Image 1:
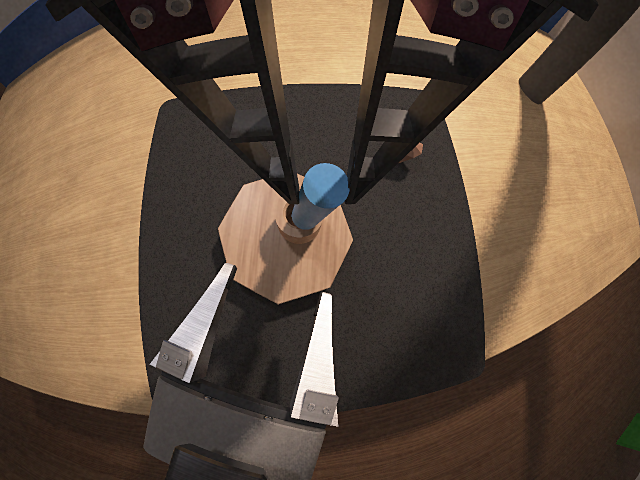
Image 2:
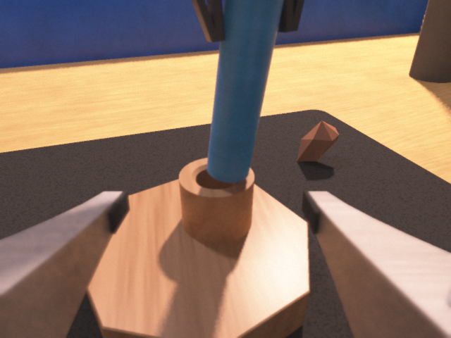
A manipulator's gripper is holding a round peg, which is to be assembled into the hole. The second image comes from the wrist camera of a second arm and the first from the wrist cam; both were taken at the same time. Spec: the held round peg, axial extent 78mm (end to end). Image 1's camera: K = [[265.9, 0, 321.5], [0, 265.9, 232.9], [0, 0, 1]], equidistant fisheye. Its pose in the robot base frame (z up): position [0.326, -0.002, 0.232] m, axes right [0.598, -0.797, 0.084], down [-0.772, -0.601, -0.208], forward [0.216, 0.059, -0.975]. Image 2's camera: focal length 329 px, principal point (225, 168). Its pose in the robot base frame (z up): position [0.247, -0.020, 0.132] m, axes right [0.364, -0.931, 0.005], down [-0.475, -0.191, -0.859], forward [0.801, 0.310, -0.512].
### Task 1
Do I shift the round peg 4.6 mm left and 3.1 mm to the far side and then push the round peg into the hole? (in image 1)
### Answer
Not yet. Tilt the round peg's top 5° left and 6° to the far side, pivoting on its tip. Then make that move, and guide it straight in.
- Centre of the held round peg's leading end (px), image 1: (305, 215)
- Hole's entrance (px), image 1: (299, 212)
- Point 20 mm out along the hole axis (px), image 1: (299, 204)
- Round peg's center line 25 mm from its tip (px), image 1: (310, 209)
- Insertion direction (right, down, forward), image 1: [-0.08, 0.21, 0.97]
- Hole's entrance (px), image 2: (216, 175)
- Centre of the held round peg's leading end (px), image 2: (227, 169)
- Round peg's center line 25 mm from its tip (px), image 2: (235, 121)
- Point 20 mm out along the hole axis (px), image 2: (216, 136)
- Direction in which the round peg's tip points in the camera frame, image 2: [-0.12, 0.81, 0.58]
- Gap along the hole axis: 4.3 mm
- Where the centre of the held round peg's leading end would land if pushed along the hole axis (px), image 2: (227, 177)
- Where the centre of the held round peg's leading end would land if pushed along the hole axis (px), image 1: (305, 217)
